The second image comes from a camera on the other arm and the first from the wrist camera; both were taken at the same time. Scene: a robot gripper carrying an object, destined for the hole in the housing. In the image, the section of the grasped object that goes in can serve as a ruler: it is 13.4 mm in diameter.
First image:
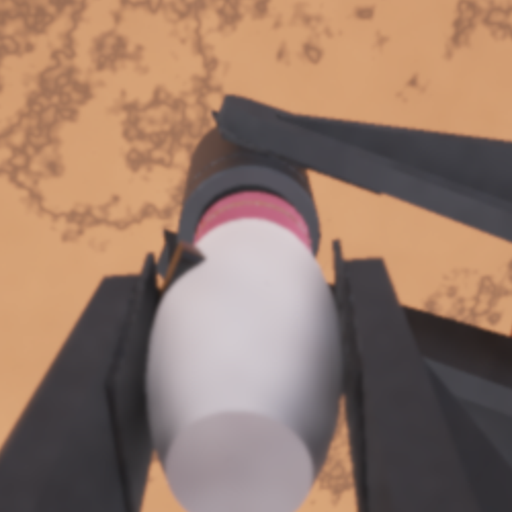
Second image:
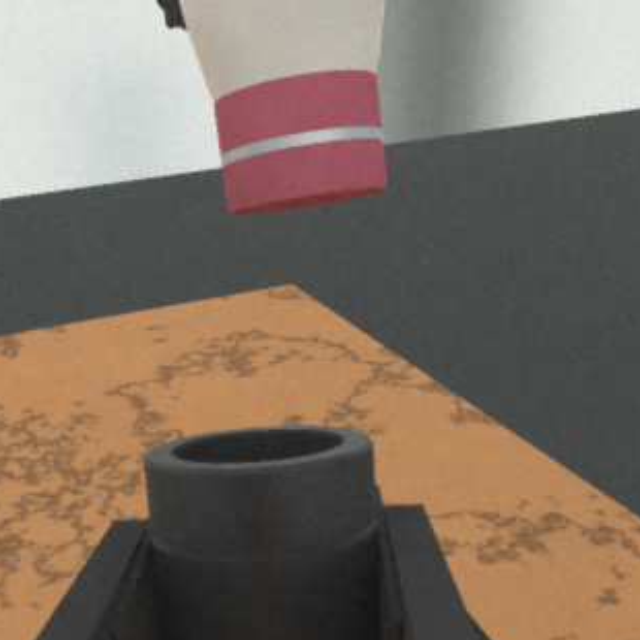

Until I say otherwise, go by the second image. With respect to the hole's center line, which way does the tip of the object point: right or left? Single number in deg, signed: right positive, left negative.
3
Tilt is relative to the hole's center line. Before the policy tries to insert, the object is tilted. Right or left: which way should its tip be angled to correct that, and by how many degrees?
Left, 3 degrees
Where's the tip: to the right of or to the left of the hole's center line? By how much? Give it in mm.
5.6 mm right
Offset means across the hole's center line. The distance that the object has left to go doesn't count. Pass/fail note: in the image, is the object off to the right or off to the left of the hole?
Off to the right
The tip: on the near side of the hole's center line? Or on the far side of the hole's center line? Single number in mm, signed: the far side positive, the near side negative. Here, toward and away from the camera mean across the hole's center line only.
1.9
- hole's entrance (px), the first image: [248, 236]
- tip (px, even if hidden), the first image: [252, 244]
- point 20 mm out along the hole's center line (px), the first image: [250, 291]
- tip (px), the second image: [307, 202]
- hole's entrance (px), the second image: [257, 445]
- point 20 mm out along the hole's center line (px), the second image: [239, 206]
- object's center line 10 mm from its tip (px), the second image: [292, 75]
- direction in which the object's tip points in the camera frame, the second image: [0.15, 0.97, 0.21]
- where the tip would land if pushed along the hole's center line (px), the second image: [320, 436]
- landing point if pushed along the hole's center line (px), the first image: [250, 195]
